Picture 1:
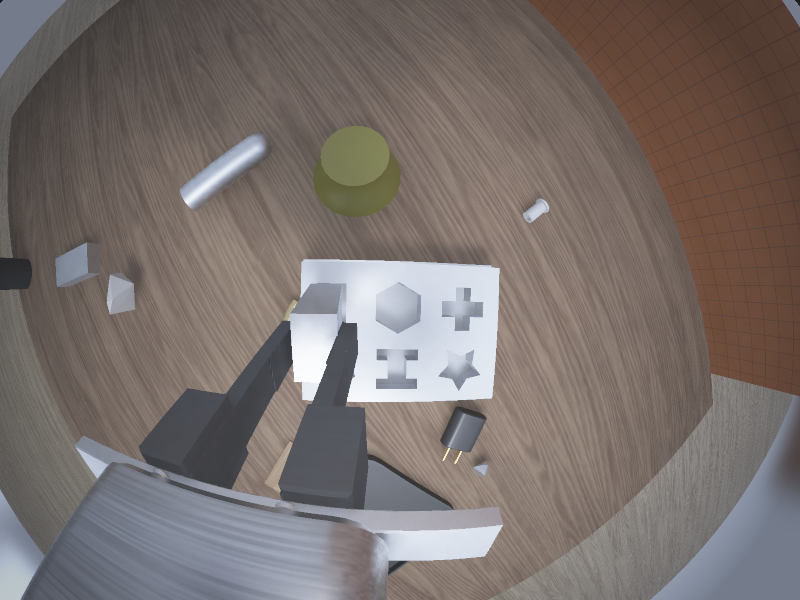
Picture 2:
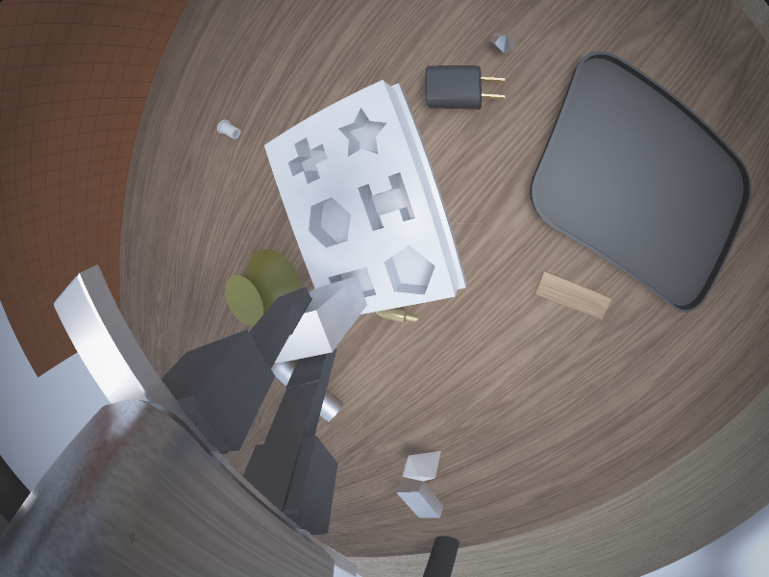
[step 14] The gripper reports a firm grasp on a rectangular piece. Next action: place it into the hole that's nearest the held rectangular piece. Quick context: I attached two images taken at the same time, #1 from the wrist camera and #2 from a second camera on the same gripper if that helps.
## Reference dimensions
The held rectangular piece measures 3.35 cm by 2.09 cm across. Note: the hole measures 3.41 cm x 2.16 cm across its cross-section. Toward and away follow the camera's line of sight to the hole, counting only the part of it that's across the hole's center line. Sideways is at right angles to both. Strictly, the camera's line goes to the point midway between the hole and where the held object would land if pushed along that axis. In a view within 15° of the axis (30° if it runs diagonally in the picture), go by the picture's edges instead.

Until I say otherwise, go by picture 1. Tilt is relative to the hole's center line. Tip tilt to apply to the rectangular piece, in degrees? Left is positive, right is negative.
-3°
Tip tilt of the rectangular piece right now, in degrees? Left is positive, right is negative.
+3°
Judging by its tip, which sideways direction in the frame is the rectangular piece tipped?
Left
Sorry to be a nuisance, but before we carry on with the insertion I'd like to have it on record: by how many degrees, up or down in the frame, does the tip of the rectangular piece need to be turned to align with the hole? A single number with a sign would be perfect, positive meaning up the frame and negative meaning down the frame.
-12°
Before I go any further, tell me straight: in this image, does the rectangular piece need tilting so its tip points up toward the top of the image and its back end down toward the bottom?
No
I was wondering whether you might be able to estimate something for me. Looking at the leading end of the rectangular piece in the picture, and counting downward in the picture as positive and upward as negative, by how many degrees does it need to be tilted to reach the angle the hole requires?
+12°
